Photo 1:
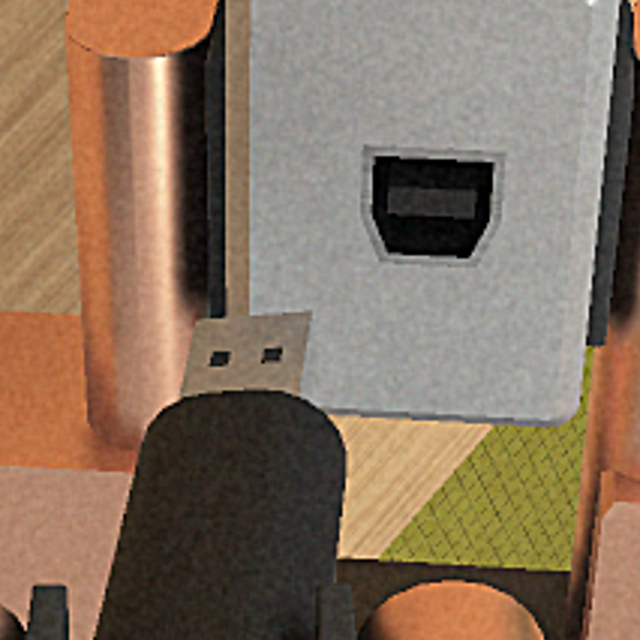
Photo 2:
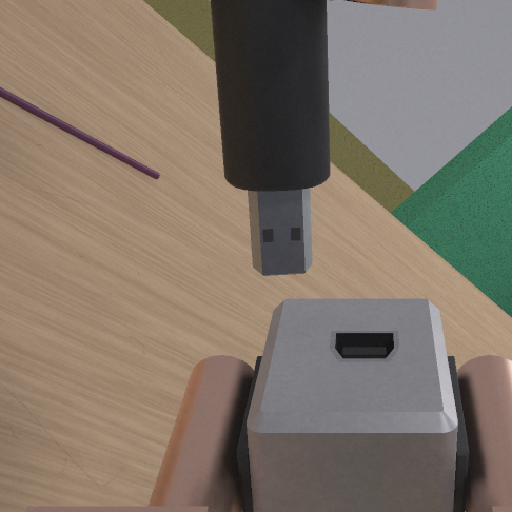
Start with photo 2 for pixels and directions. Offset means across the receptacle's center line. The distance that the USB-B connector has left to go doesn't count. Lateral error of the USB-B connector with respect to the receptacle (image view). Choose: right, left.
Left
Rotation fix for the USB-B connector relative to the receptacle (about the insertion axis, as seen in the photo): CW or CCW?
CW
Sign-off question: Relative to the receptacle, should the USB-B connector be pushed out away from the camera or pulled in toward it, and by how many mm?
Out away from the camera, 3.9 mm
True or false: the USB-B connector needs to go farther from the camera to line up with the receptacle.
True
